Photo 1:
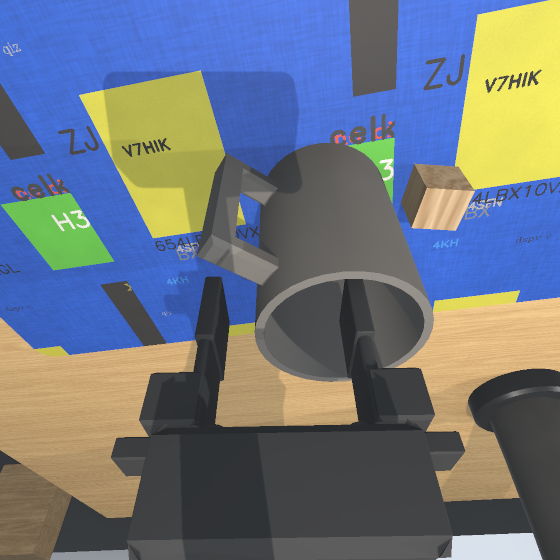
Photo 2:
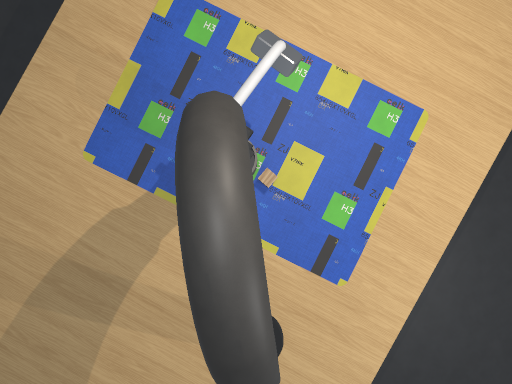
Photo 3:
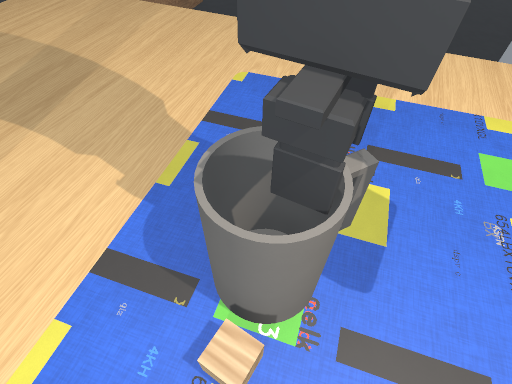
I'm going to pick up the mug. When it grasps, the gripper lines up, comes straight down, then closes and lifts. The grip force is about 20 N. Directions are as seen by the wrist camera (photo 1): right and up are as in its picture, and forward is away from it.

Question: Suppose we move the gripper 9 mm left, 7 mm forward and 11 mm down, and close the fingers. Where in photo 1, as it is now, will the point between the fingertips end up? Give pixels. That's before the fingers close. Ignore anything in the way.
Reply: (261, 325)

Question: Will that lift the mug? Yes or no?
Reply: Yes
